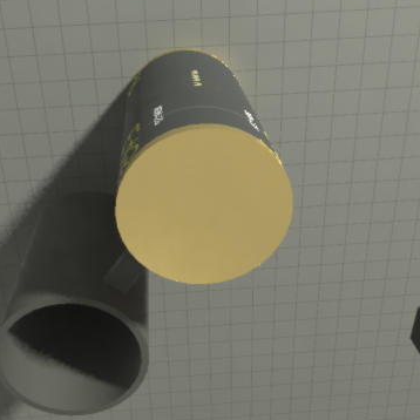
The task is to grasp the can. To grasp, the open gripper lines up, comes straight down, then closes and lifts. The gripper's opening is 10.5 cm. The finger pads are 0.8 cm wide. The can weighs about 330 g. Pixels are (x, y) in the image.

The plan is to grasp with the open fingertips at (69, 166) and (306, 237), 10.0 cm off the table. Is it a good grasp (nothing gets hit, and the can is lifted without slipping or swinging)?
Yes.
